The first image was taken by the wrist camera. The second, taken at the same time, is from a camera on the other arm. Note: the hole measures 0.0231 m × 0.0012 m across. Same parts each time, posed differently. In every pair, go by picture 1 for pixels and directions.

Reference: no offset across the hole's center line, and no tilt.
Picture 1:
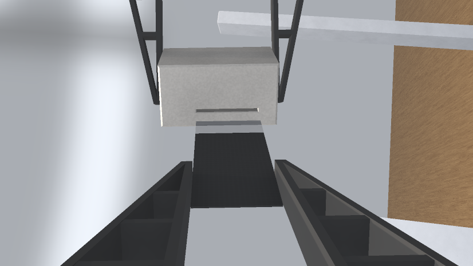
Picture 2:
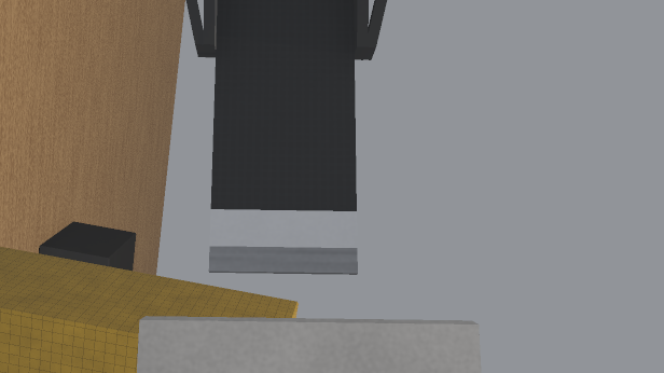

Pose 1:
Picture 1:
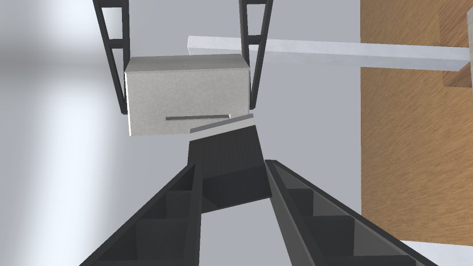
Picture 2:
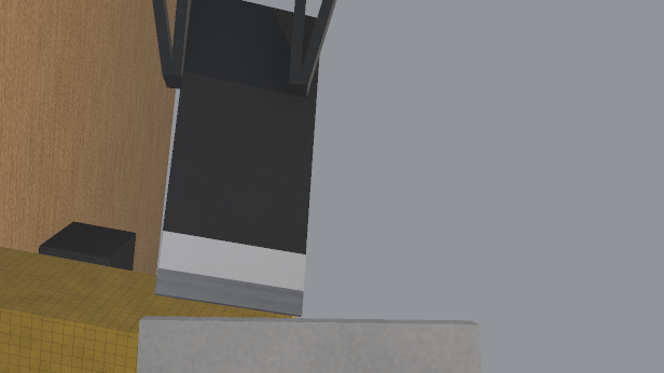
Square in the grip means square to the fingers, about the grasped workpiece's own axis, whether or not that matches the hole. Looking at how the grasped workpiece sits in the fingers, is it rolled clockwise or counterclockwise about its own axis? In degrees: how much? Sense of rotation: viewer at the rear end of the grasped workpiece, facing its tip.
Counterclockwise, 14°
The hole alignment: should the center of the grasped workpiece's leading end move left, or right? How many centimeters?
Left, 0.80 cm
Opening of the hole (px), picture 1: (197, 117)
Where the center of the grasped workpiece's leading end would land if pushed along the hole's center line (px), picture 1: (220, 116)
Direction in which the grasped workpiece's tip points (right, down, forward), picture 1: [-0.01, -0.37, 0.93]
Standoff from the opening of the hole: 0.58 cm

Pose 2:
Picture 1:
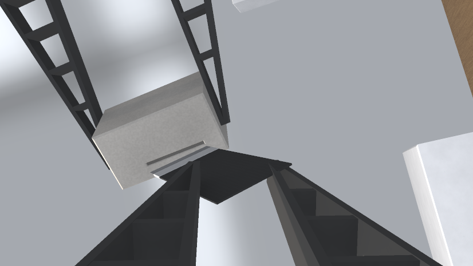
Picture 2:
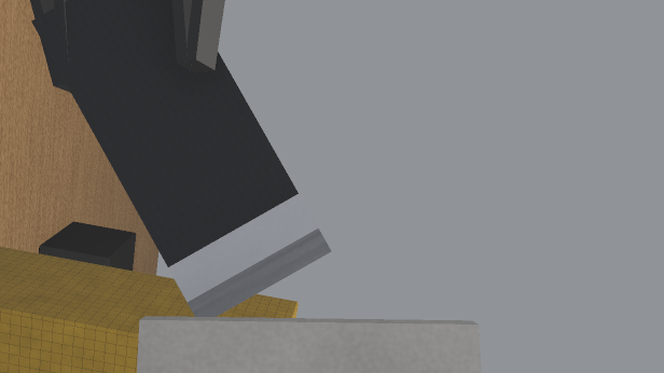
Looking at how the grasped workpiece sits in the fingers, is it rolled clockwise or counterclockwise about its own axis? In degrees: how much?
Counterclockwise, 20°
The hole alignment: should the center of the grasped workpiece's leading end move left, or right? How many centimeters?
Left, 0.17 cm
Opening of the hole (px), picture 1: (175, 153)
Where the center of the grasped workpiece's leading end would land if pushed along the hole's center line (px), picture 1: (180, 148)
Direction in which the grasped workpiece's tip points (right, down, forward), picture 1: [-0.42, -0.01, 0.91]
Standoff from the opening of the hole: 0.83 cm
